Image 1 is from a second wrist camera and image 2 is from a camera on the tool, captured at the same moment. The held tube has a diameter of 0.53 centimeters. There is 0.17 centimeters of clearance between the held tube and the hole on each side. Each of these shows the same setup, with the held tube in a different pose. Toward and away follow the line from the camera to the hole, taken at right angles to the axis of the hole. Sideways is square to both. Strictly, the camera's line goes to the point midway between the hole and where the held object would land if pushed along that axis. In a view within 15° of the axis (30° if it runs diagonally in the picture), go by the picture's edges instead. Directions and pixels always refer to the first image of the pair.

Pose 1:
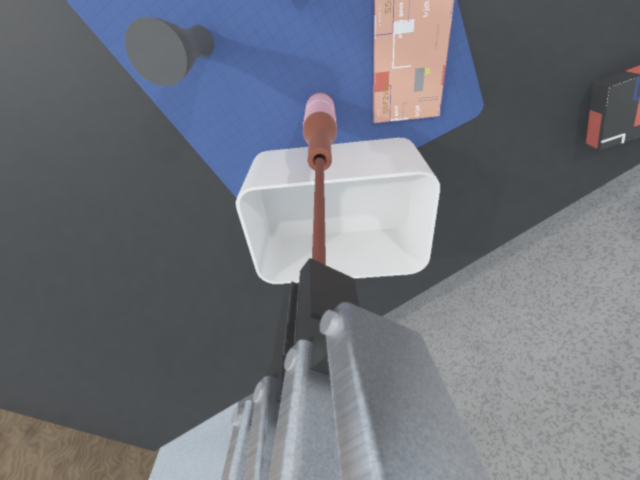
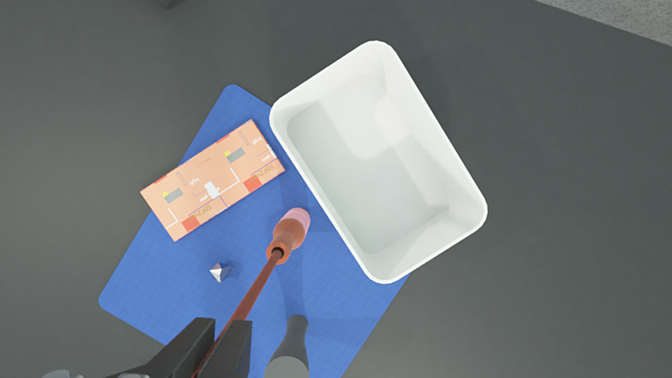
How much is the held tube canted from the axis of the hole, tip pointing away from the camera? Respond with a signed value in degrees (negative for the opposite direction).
0
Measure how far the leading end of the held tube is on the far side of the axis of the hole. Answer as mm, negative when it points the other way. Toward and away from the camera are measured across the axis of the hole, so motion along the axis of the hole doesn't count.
0
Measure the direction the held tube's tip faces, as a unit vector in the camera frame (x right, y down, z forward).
[0.00, -0.60, 0.80]

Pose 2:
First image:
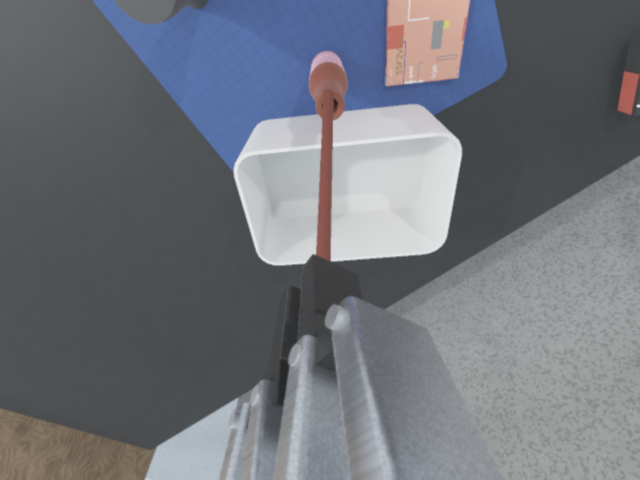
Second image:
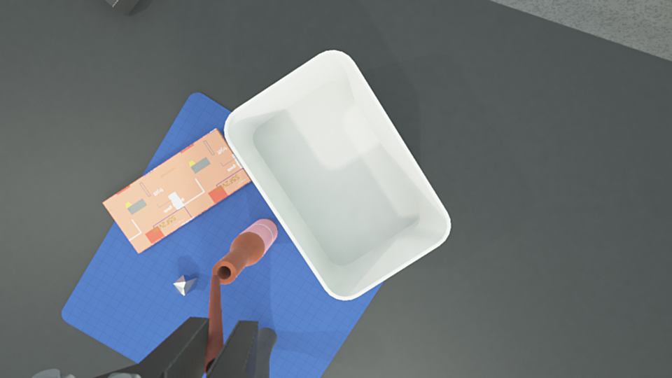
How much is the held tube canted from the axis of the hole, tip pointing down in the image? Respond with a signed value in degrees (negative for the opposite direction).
-21
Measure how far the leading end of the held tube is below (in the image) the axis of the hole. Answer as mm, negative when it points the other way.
-6
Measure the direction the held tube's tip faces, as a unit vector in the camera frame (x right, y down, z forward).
[0.03, -0.85, 0.52]

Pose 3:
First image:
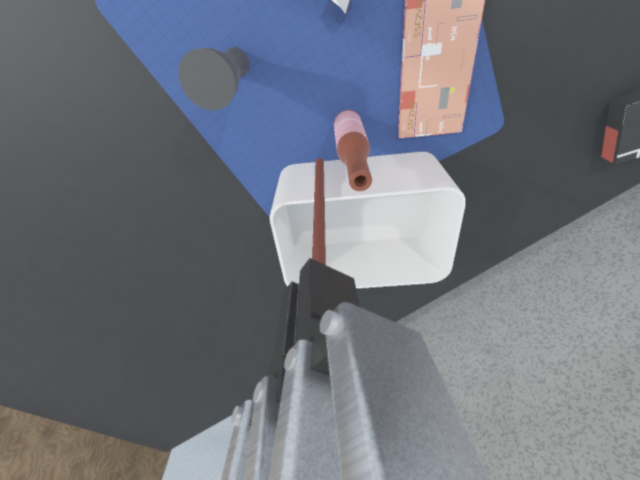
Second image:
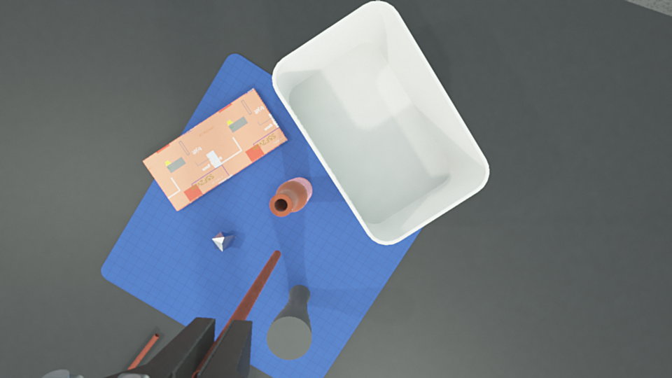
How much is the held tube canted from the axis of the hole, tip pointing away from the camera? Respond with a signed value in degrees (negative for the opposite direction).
0
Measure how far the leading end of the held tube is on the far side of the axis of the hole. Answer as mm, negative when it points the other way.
-20
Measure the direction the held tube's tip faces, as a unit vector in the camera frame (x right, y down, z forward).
[0.00, -0.60, 0.80]

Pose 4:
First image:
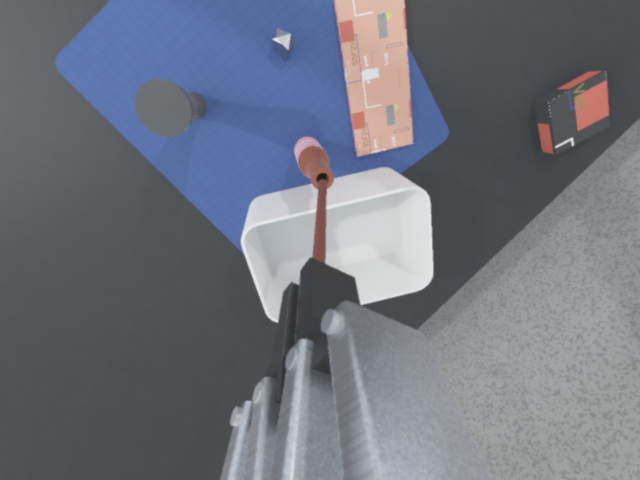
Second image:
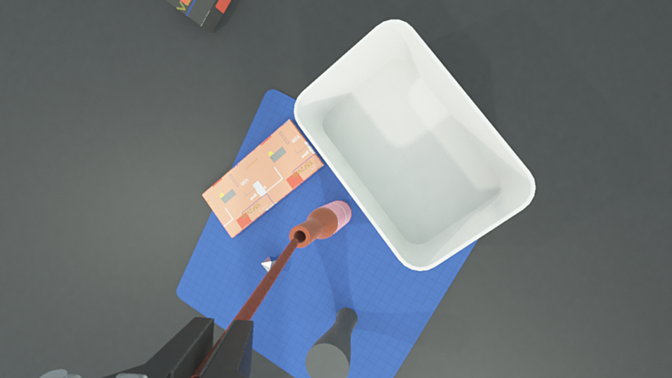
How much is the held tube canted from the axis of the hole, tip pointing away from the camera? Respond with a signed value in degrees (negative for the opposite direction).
0
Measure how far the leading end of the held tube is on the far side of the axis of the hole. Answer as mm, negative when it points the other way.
-1
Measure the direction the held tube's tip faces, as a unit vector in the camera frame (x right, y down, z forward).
[0.02, -0.50, 0.87]

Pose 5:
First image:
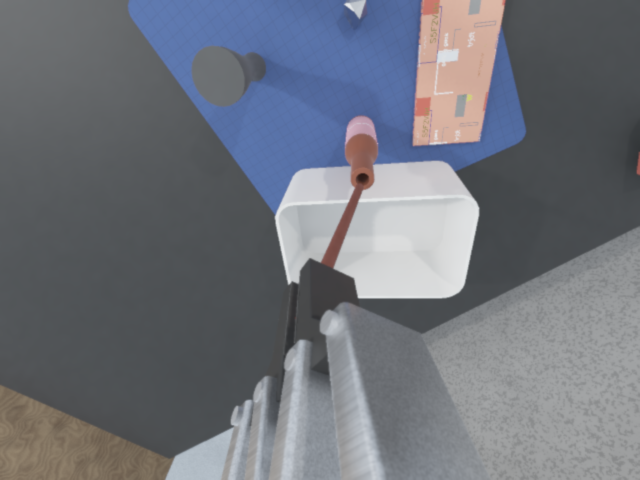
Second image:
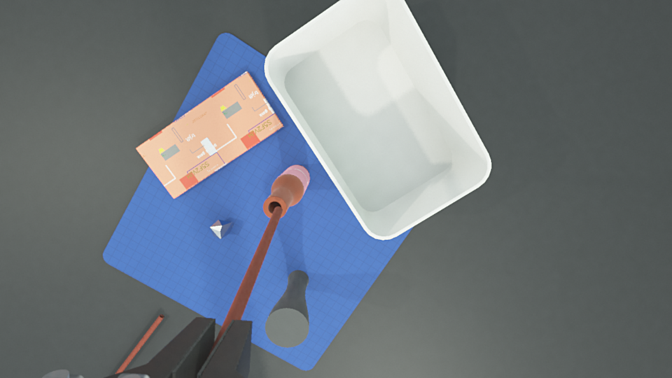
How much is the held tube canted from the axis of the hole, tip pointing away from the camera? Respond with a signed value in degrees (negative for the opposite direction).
+6
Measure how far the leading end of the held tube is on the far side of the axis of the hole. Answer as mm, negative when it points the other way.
+3
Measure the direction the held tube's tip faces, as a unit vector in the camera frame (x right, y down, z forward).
[0.24, -0.46, 0.85]
